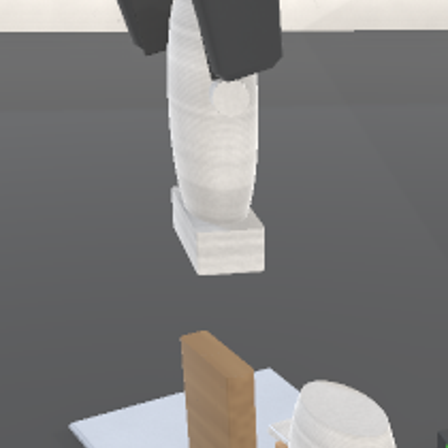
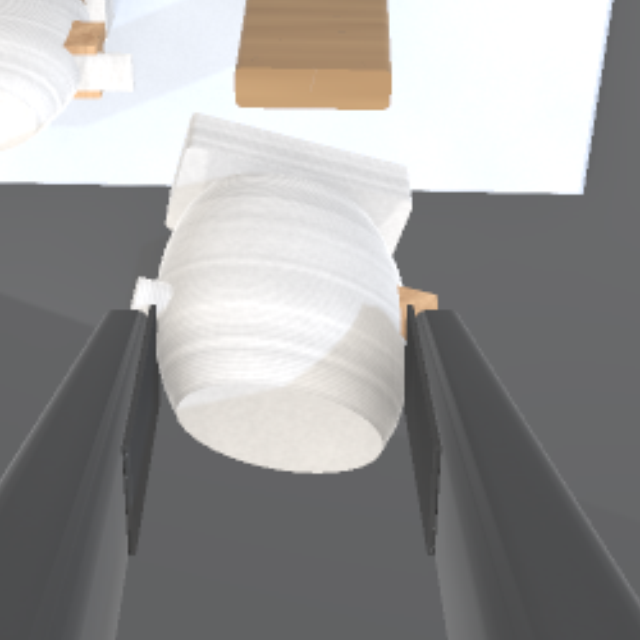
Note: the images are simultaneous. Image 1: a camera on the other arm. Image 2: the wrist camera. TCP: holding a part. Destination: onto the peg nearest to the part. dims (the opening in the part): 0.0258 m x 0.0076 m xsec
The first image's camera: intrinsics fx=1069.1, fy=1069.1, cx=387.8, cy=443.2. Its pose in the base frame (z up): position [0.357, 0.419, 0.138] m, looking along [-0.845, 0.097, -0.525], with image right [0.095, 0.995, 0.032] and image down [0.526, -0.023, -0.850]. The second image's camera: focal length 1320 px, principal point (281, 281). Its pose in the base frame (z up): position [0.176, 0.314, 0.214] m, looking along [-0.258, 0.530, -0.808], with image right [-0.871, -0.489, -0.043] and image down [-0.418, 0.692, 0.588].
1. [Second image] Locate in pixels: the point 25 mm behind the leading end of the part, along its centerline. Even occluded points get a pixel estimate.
(285, 283)
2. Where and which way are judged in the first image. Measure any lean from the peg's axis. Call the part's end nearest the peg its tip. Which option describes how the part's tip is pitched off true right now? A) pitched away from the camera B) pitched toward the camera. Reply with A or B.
B
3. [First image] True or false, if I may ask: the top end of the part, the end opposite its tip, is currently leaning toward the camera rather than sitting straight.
False
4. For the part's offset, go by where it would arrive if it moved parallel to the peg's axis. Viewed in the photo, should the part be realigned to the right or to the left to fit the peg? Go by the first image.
Left
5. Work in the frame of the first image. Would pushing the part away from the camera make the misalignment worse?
No
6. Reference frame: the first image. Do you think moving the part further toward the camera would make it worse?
Yes
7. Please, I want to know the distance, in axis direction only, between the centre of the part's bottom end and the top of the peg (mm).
27.1
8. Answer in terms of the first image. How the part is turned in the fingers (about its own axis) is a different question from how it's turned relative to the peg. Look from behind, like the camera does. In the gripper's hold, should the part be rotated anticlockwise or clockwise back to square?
It should be rotated anticlockwise by 15.8 degrees.
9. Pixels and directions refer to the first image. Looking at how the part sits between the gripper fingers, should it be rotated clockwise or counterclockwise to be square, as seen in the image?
Counterclockwise
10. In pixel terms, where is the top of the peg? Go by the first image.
(216, 353)
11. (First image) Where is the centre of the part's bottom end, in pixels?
(217, 248)
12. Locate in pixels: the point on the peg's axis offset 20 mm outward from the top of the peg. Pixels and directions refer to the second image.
(309, 151)
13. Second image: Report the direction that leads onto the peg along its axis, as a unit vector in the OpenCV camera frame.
[0.04, -0.59, 0.81]
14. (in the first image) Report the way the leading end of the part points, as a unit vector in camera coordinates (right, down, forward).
[-0.05, 0.87, 0.49]
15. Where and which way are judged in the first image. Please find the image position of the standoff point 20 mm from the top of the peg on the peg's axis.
(211, 274)
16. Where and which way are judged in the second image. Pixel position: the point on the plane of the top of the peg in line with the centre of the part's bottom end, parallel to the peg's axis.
(295, 91)
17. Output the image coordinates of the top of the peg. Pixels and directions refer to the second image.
(312, 89)
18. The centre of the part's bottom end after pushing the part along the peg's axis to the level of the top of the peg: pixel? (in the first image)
(223, 357)
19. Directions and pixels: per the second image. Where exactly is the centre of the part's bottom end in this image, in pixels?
(289, 178)
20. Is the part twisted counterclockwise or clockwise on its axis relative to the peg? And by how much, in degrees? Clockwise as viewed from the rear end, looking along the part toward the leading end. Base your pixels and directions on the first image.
16.1° clockwise
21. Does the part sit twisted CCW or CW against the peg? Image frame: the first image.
It sits twisted 16.1° CW.
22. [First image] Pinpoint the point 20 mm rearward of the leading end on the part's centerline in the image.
(214, 157)
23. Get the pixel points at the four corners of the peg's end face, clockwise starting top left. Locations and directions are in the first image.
(178, 336), (205, 329), (256, 371), (227, 379)
